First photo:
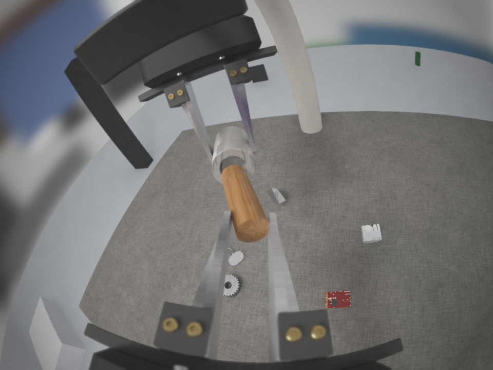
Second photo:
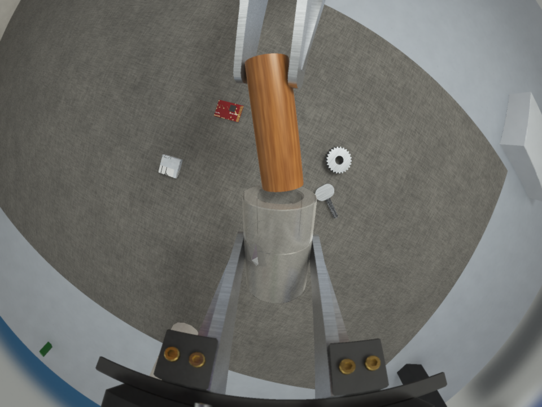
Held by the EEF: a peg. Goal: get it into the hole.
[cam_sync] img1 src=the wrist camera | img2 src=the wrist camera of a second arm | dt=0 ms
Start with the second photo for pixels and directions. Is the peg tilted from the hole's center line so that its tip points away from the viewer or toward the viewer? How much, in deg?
2° toward
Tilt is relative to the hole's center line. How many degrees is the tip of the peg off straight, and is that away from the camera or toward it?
2°, toward the camera
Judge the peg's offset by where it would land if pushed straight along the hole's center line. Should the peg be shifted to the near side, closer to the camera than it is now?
Yes
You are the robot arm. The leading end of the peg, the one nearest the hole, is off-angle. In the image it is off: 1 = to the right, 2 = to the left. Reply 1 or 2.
1
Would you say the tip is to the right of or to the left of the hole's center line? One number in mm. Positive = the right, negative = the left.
+1.3
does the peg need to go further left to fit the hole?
yes
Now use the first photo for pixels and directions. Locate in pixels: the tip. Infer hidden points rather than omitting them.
x=233, y=175
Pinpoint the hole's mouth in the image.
x=233, y=168
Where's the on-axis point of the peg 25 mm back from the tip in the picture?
x=240, y=195
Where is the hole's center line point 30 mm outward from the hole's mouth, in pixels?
x=234, y=192
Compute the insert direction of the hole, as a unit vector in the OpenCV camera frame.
[-0.08, -0.57, 0.82]
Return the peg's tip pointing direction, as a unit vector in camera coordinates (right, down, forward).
[-0.23, -0.55, 0.80]
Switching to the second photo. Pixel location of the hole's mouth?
x=279, y=194
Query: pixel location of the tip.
x=282, y=185
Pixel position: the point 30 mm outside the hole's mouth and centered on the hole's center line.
x=281, y=125
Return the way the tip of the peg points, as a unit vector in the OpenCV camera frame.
[0.13, 0.93, 0.35]
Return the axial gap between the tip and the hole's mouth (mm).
2.8
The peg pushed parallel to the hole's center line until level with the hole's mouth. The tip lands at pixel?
x=282, y=191
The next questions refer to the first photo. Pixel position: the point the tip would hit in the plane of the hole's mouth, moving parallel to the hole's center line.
x=233, y=173
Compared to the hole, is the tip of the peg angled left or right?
Left.
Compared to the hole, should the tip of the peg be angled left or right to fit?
Right.
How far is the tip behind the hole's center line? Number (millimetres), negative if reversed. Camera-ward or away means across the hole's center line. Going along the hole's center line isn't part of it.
+4.6
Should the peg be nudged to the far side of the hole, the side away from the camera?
No
